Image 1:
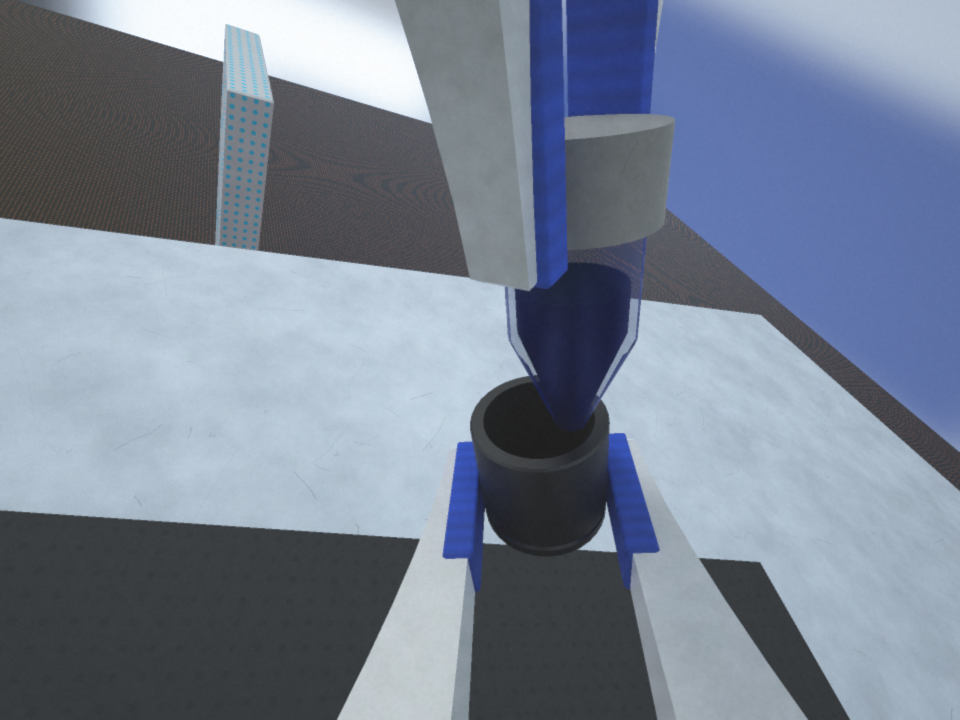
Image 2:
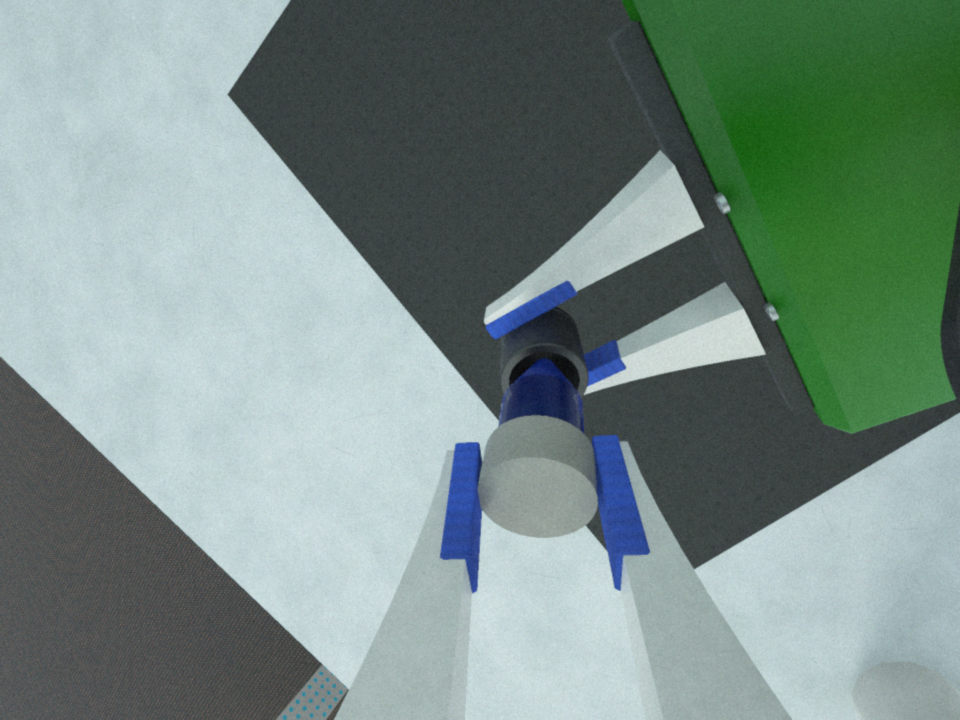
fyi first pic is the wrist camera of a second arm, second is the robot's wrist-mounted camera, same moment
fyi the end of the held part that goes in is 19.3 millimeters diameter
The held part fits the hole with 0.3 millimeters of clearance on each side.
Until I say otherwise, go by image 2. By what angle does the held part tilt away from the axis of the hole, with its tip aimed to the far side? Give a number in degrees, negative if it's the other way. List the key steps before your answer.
If it were straight, the held part would be seen about 34° from end-on
It's seen about 35° from end-on
Its back end leans 35 - 34 = 1° to the far side, so its tip points to the near side
Answer: -1
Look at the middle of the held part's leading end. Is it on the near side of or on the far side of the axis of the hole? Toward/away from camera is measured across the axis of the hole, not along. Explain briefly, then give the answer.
Image 2: tip at (544, 365), hole at (544, 381)
Image 1: tip at (570, 422), hole at (538, 416)
Let g be the gap along the axis, d the offset away from image 2's camera, and s the offset to the right in image 2
s ≈ 0.6 mm
In image 2 it looks -4.3 mm out along the axis: 0.58 g + 0.81 d = -4.3
In image 1 it looks 5.4 mm across the axis (right is positive): -0.89 d - 0.45 s = 5.4
Solving: g = 1.5 mm, d = -6.4 mm
Answer: near side
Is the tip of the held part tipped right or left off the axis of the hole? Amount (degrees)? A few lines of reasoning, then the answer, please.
Tip at (544, 365)
30 mm back along its center line: (539, 443)
If it were straight, that would be at (552, 441)
The difference has a component of 13.3 px left
At about 4.6 px/mm, that's 13.3 / 4.6 = 2.9 mm
Its back end leans asin(2.9 / 30) = 6° that way, so its tip points right
Answer: right, 6°
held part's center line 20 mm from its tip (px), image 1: (571, 316)
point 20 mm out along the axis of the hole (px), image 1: (531, 322)
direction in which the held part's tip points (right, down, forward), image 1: [0.09, 0.85, 0.51]
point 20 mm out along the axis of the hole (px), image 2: (549, 429)
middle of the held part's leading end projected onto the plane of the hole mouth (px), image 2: (544, 362)
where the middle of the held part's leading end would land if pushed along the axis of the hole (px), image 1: (570, 428)
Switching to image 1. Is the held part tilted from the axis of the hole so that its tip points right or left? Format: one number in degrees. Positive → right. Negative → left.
-2
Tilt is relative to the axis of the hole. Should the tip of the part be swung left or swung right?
It should be swung right.
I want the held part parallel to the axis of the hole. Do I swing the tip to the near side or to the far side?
far side
